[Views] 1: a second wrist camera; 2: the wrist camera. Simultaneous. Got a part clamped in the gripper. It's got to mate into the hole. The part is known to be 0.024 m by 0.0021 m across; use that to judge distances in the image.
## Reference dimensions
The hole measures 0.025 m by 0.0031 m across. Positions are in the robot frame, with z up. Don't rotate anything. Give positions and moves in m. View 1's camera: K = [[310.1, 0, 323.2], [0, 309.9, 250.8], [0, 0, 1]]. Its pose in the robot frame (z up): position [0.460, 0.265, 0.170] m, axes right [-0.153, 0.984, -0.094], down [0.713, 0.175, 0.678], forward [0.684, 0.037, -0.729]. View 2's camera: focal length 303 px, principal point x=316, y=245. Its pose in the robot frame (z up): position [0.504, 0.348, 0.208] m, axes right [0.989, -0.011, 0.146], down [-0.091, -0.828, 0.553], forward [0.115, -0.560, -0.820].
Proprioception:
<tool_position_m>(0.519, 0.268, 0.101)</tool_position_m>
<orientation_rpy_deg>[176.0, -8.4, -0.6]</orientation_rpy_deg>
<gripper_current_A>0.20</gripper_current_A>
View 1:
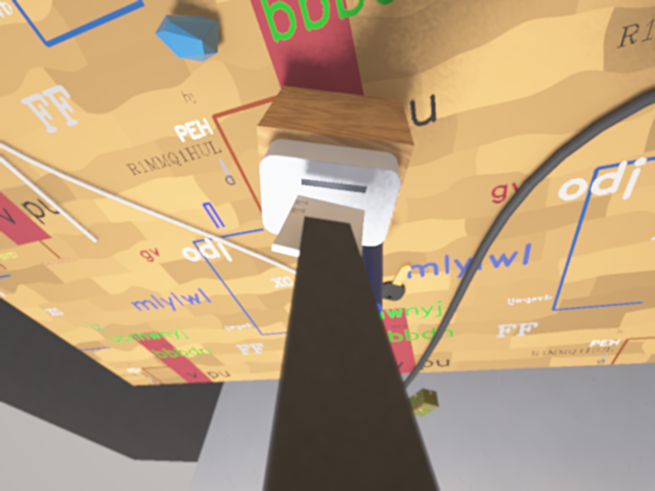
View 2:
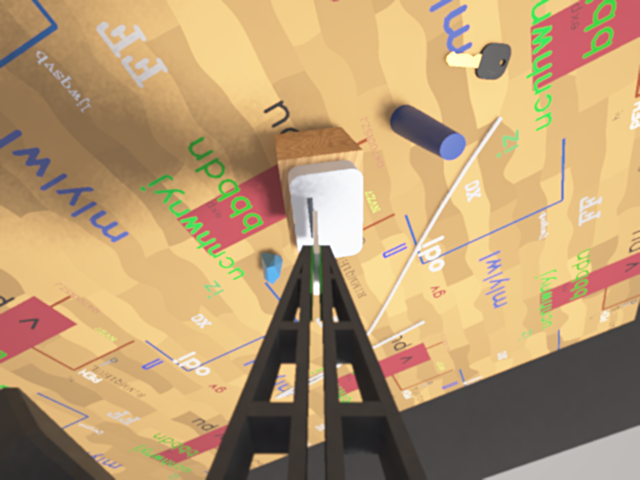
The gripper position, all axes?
(0.519, 0.268, 0.101)
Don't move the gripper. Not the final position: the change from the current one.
(0.000, 0.000, 0.000)
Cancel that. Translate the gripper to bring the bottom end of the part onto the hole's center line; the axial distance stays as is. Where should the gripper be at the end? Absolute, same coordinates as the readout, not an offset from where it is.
(0.519, 0.268, 0.101)
